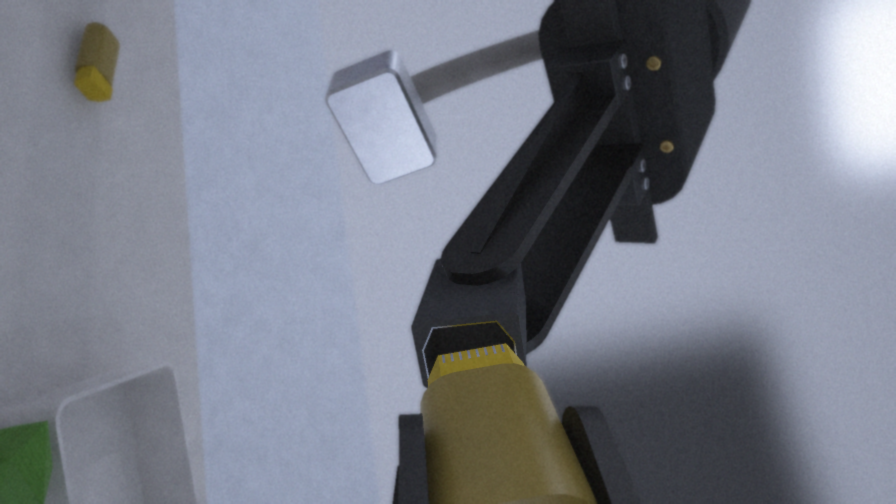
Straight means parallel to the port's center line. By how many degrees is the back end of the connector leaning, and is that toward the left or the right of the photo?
10.5°, toward the right.
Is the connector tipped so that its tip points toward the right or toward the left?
Its tip points toward the left.
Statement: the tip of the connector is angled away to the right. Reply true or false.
false
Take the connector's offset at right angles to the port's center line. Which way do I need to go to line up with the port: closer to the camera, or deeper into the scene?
Deeper into the scene.
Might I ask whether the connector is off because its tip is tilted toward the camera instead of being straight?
No
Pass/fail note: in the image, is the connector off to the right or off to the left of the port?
Off to the right
